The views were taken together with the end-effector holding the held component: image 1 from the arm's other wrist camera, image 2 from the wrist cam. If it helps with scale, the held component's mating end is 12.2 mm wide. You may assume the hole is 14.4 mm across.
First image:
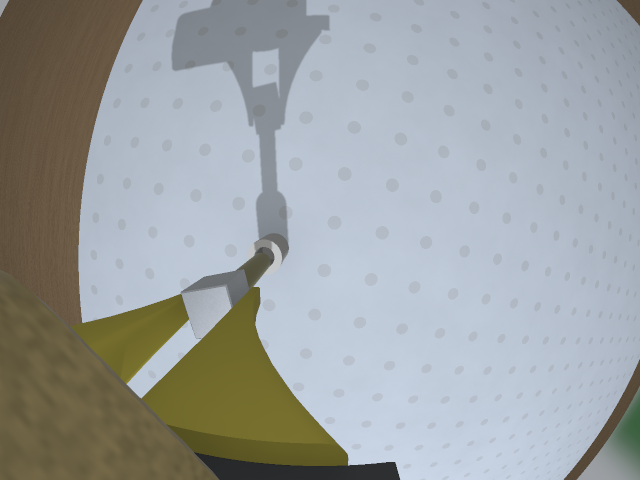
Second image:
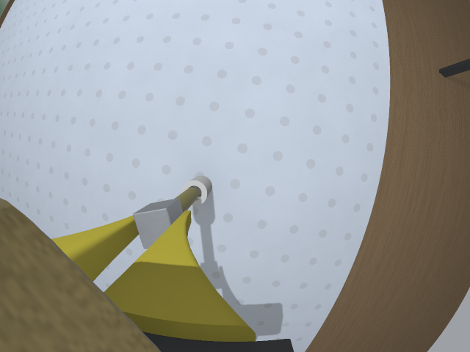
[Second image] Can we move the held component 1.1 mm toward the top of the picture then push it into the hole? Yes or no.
No. That move goes the wrong way. Shift the held component 1.1 mm toward the bottom of the picture. Then push it straight in.
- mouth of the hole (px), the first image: [264, 257]
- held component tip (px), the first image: [261, 261]
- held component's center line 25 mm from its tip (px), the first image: [252, 270]
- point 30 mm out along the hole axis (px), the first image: [254, 267]
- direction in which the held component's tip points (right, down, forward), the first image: [0.00, -0.13, 0.99]
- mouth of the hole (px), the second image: [194, 193]
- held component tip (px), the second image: [192, 194]
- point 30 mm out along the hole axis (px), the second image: [186, 200]
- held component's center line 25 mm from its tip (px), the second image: [185, 200]
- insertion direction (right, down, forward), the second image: [0.00, -0.10, 0.99]
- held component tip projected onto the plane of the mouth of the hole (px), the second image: [194, 192]
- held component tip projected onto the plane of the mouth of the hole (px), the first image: [264, 259]
